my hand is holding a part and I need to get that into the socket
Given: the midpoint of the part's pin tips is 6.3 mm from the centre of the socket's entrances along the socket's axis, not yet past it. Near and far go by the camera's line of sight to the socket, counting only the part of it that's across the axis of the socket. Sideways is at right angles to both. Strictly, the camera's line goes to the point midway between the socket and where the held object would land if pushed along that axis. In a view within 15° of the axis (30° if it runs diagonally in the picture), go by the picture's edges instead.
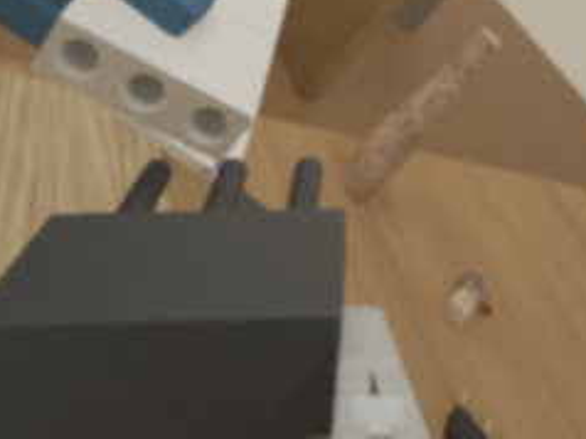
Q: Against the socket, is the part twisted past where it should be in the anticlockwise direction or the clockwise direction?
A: anticlockwise
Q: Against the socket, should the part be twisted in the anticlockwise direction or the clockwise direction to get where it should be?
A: clockwise
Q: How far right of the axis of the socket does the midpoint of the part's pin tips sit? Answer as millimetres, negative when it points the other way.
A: 18.1
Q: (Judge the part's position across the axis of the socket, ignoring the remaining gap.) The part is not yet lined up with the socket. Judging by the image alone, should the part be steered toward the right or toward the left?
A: Toward the left
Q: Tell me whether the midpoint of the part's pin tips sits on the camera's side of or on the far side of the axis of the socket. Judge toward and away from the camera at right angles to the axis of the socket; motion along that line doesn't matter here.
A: far side
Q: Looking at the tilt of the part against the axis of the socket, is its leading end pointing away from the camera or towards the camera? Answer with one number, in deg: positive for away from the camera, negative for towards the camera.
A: 16
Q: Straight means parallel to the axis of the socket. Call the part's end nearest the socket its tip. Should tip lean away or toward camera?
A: toward
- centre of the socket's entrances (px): [144, 93]
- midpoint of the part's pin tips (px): [233, 171]
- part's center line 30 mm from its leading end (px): [180, 312]
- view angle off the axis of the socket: 42°
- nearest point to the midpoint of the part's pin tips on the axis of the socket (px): [129, 120]
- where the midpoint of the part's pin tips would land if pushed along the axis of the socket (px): [241, 142]
